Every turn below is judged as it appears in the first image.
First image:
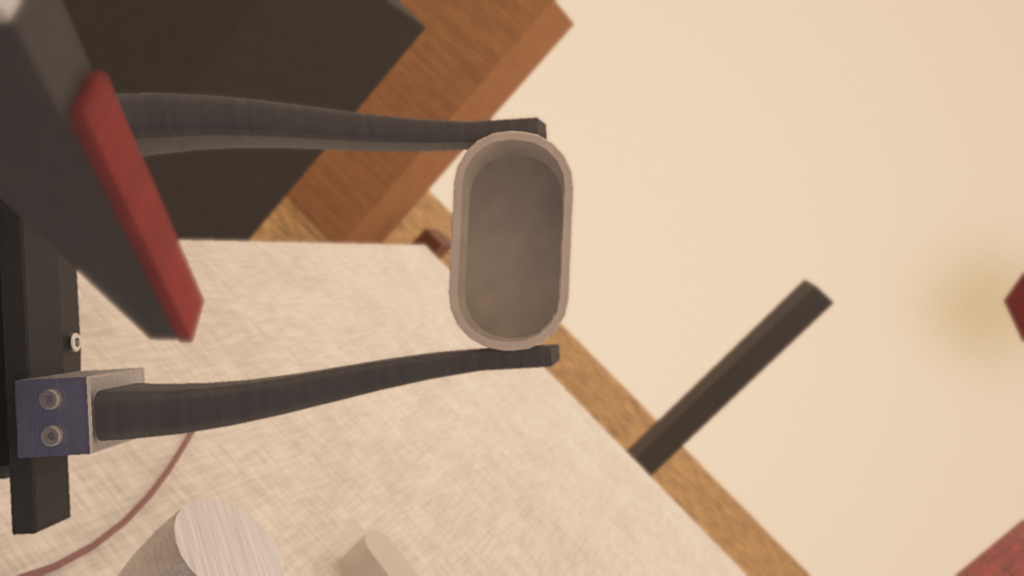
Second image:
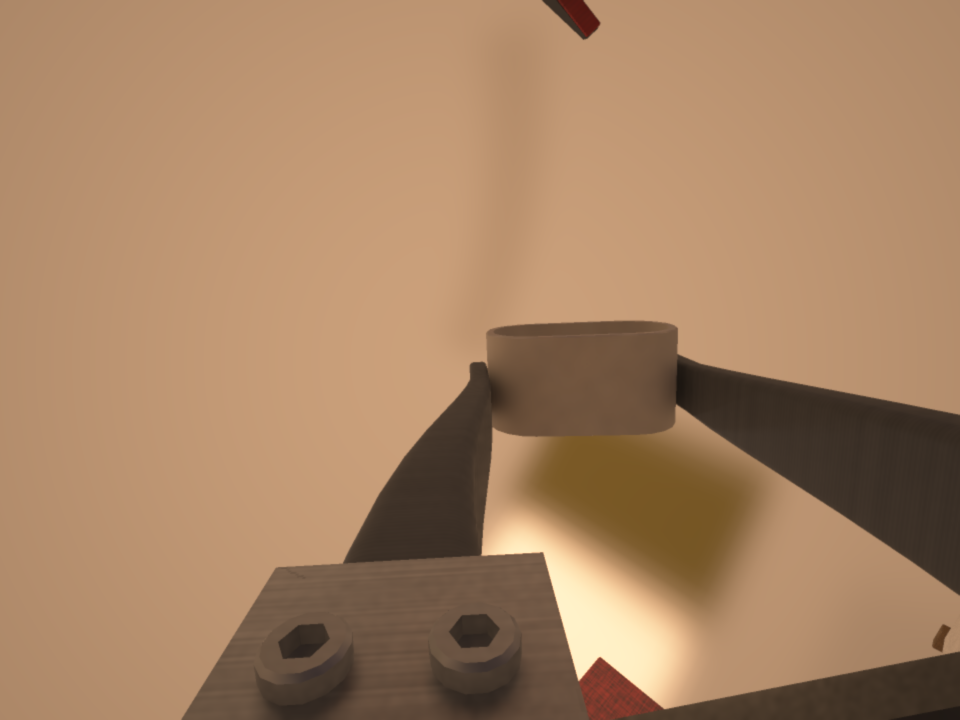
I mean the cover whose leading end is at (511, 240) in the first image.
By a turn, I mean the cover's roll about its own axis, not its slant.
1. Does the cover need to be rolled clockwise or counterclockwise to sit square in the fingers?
counterclockwise
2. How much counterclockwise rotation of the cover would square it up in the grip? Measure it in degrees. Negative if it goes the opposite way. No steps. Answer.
6
